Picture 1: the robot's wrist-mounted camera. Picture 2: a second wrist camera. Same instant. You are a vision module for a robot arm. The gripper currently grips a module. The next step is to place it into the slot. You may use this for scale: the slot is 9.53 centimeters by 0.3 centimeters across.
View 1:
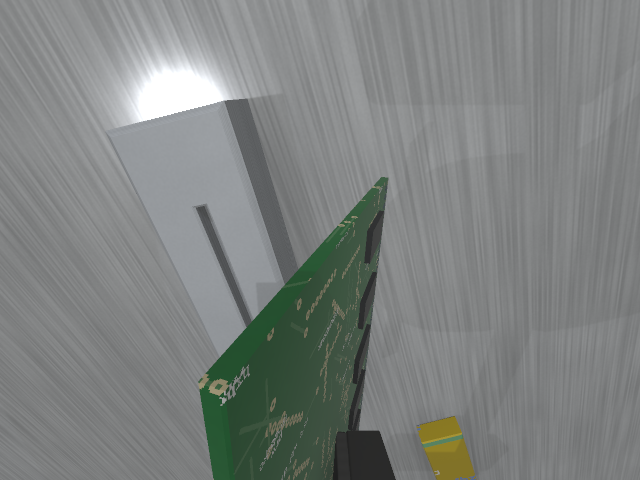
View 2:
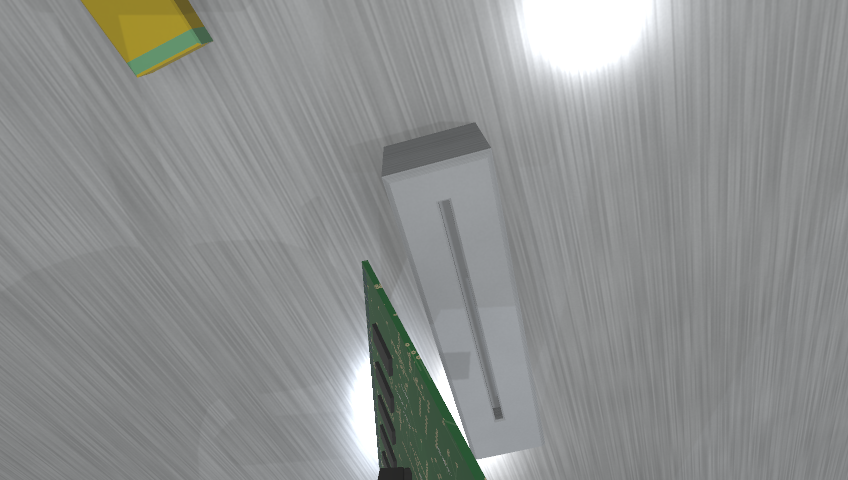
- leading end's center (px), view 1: (366, 342)
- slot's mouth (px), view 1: (256, 341)
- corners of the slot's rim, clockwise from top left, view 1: (196, 212), (207, 209), (296, 428), (289, 429)
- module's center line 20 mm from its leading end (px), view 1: (349, 399)
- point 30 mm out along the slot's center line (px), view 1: (233, 432)
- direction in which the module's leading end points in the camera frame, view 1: [0.33, -0.35, 0.88]
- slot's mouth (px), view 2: (476, 329)
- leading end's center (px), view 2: (374, 381)
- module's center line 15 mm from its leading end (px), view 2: (389, 420)
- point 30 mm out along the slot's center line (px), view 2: (494, 403)
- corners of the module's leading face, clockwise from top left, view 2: (362, 268), (367, 266), (382, 460), (378, 462)
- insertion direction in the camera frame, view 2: [-0.06, -0.49, 0.87]
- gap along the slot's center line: 10.7 mm
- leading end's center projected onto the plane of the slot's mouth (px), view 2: (375, 356)
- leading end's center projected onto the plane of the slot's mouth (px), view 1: (361, 317)
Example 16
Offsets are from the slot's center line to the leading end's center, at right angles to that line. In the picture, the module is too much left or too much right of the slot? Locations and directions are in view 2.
Too much left
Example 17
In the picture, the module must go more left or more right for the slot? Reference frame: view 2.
More right
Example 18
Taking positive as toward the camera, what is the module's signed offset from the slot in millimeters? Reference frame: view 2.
-8.3 mm
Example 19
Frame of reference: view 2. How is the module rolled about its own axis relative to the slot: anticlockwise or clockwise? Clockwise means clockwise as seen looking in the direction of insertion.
clockwise
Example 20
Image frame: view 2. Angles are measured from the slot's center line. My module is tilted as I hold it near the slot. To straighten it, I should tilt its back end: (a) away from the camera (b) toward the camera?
b
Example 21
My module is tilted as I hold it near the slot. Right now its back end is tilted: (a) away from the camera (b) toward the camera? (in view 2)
a
